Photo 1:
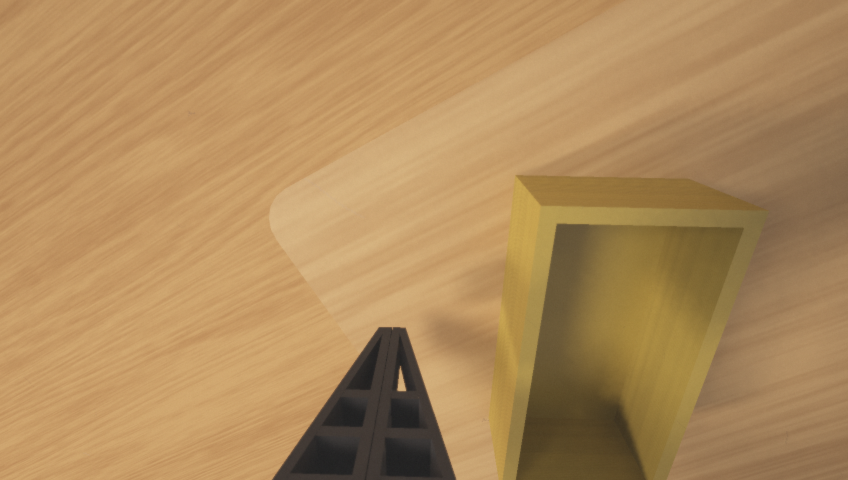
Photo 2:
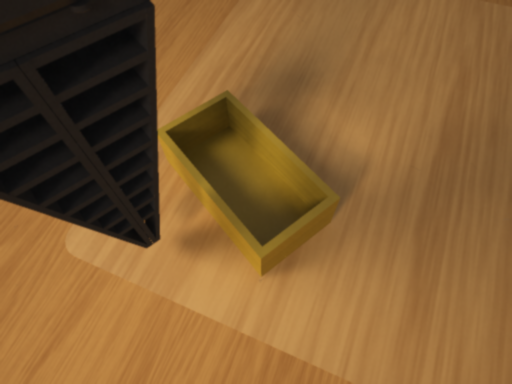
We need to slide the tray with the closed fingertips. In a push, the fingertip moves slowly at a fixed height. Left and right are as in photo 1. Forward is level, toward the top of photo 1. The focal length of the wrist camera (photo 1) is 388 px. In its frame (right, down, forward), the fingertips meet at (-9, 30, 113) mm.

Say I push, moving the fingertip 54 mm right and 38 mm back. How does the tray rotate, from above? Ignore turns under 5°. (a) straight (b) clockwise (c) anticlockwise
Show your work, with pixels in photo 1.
The push goes from (392, 342) to (560, 439).
In photo 1, it goes mostly right.
The center of mass is at (586, 335). Projected to the push's height, it's at (594, 349).
The push's line passes below the center of mass.
Pushing right, below the center of mass, turns it counterclockwise.
Answer: c

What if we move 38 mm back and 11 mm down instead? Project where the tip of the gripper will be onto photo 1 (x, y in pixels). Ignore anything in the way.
(398, 411)

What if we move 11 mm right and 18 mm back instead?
(429, 389)

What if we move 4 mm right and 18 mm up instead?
(403, 387)
